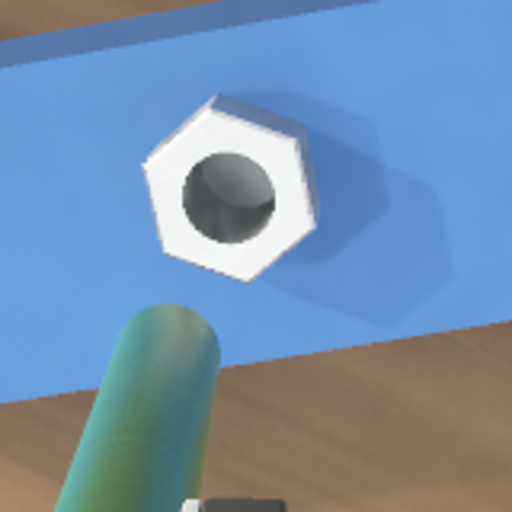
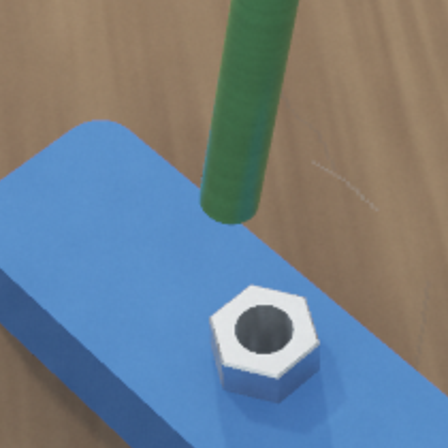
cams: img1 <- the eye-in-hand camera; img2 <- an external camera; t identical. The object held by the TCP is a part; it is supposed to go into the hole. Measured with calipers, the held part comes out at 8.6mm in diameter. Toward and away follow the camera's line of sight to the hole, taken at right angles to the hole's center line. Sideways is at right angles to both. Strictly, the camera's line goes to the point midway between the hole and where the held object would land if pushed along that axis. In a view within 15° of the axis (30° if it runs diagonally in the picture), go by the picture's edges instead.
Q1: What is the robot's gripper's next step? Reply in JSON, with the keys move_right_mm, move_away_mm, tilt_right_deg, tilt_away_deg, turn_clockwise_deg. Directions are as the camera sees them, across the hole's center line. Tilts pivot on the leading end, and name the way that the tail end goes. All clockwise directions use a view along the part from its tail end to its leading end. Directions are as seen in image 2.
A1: {"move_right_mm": 4.4, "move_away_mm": 1.4, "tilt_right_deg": -8, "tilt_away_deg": 1, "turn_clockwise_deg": 0}
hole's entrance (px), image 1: [228, 198]
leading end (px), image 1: [168, 354]
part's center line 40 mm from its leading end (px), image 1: [134, 486]
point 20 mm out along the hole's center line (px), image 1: [202, 254]
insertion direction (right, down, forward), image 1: [0.04, -0.38, 0.92]
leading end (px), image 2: [229, 199]
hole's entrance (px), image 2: [264, 329]
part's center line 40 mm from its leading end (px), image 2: [262, 16]
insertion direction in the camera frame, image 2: [0.05, 0.68, 0.73]
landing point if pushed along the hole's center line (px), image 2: [235, 337]
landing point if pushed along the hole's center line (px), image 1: [219, 243]
